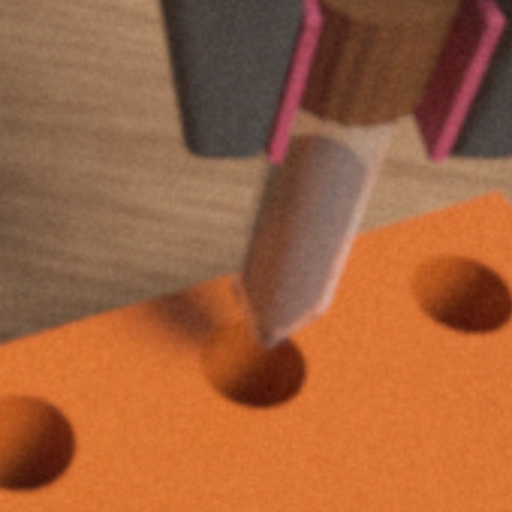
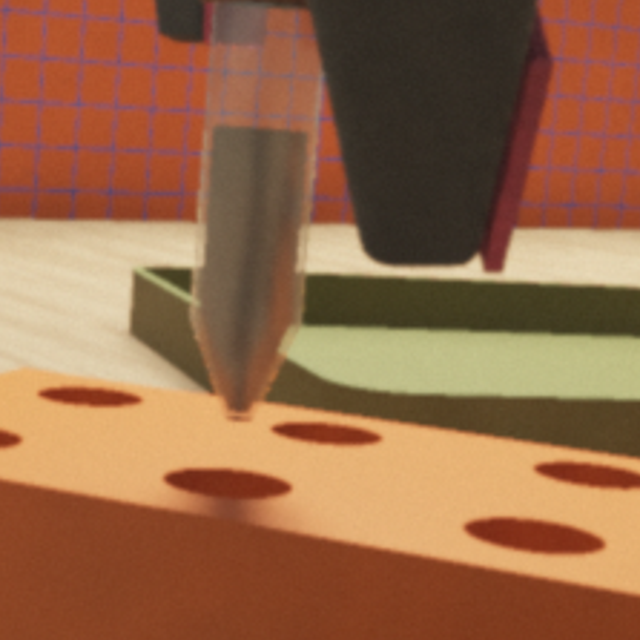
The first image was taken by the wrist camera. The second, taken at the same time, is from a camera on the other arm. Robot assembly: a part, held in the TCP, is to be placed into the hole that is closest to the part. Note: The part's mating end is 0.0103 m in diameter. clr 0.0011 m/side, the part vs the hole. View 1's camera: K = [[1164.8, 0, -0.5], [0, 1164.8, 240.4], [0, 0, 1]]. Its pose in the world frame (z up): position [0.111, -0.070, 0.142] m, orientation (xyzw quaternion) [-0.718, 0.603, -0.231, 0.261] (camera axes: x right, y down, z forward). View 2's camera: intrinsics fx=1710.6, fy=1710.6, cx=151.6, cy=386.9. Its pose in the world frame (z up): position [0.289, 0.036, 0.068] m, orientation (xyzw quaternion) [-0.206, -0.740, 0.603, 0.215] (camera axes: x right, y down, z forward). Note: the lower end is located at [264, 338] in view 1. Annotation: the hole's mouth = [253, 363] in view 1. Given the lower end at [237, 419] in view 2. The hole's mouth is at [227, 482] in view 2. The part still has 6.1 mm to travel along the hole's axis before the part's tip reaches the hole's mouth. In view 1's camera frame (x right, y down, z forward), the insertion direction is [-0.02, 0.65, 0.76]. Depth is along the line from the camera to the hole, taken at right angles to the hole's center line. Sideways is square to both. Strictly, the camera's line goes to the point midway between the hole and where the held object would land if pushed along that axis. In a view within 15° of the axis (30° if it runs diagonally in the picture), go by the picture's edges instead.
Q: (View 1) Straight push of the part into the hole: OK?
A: Yes. It's lined up and straight, so guide it straight in.

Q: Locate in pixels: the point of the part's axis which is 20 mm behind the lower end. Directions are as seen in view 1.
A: [302, 217]

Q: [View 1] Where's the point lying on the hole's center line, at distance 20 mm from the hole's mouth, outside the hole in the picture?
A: [288, 251]

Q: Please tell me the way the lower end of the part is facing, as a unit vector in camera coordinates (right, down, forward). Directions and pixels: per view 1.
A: [-0.02, 0.65, 0.76]

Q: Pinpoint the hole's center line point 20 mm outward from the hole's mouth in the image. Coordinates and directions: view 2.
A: [244, 272]

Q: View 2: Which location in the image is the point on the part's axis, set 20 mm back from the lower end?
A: [254, 207]

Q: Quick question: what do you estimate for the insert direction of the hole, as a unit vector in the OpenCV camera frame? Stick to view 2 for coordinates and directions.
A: [-0.07, 0.98, 0.18]

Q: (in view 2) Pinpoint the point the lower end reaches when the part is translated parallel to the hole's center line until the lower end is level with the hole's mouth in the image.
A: [232, 481]

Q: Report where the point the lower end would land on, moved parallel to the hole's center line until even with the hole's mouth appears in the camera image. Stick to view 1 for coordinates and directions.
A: [254, 369]
